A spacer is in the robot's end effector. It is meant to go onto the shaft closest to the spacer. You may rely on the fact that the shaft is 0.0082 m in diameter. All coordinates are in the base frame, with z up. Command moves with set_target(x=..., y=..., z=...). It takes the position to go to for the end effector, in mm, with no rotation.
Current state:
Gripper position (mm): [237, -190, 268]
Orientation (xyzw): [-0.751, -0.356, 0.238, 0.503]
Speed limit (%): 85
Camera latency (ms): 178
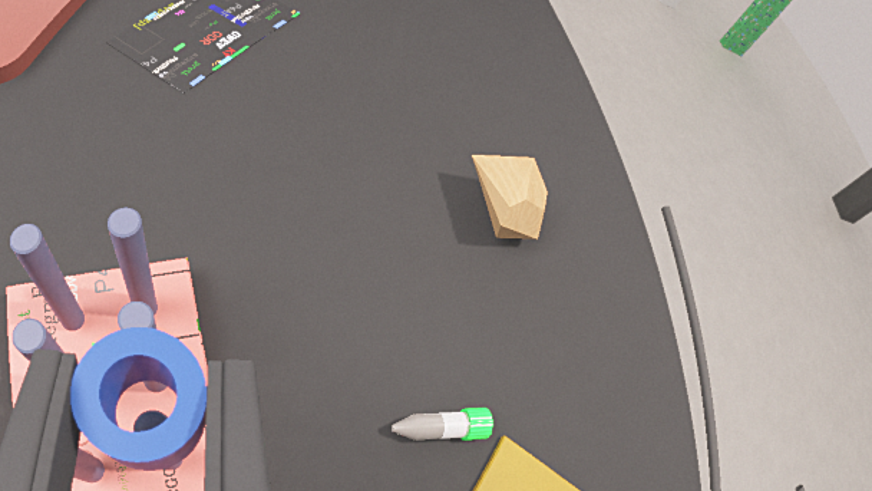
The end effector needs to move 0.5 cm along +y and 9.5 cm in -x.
set_target(x=142, y=-185, z=268)
